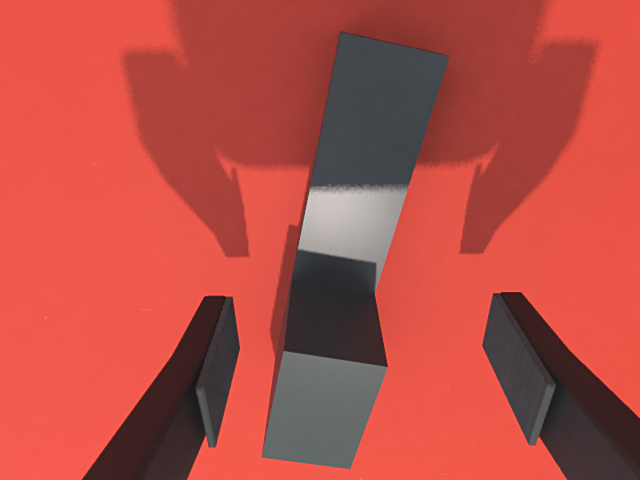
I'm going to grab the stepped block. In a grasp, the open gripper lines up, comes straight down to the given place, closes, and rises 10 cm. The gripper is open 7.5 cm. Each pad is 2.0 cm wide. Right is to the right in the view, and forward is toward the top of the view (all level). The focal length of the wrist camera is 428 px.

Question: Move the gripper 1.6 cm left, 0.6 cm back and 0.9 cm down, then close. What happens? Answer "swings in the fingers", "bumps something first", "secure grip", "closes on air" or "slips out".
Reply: secure grip
